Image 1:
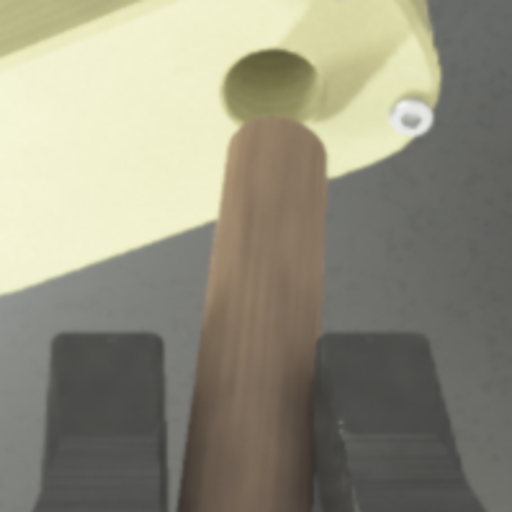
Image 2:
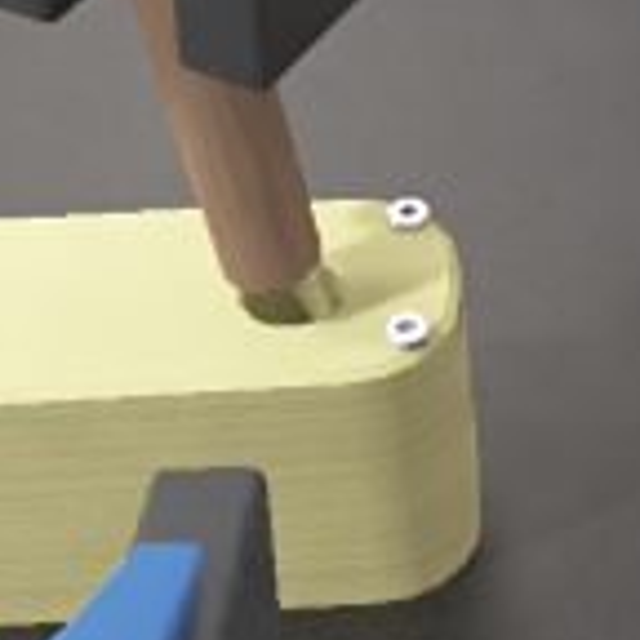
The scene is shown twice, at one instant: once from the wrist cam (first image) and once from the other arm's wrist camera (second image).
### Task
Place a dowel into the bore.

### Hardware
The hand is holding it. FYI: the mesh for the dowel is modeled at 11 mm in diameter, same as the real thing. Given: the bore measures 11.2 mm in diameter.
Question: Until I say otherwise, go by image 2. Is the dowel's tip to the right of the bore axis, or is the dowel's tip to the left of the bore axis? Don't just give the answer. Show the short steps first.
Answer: Tip at (274, 264), bore at (292, 289)
Gap along the axis ≈ 6.2 mm
Pushed straight in, it lands at (281, 308)
Its miss has a component of 13.5 px left
Scale that way ≈ 9.27 px/mm
Offset = 13.5 / 9.27 = 1.5 mm
So: left

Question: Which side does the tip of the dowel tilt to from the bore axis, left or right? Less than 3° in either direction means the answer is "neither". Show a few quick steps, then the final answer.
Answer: Tip at (274, 264)
20 mm back along its center line: (227, 114)
If it were straight, that would be at (246, 111)
The difference has a component of 19.1 px left
At about 10.16 px/mm, that's 19.1 / 10.16 = 1.9 mm
Its tail end leans asin(1.9 / 20) = 5° that way, so its tip points right
So: right

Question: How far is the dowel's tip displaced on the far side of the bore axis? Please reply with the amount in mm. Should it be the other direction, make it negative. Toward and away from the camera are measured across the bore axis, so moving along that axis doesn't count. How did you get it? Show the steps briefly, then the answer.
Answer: Image 2: tip at (274, 264), bore at (292, 289)
Image 1: tip at (277, 151), bore at (273, 92)
Let g be the gap along the axis, d the offset away from image 2's camera, and s the offset to the right in image 2
s ≈ -1.5 mm
In image 2 it looks 2.9 mm out along the axis: 0.76 g + 0.65 d = 2.9
In image 1 it looks 6.2 mm out along the axis: 0.59 g - 0.68 d - 0.44 s = 6.2
Solving: g = 6.2 mm, d = -2.8 mm
So: -2.8
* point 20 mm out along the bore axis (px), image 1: (276, 215)
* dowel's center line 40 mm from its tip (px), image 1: (248, 473)
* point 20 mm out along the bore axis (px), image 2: (266, 142)
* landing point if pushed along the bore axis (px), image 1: (276, 115)

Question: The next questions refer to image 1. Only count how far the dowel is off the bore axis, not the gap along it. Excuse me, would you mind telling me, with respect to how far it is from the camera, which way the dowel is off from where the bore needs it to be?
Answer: Too far from the camera

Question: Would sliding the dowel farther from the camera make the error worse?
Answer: Yes
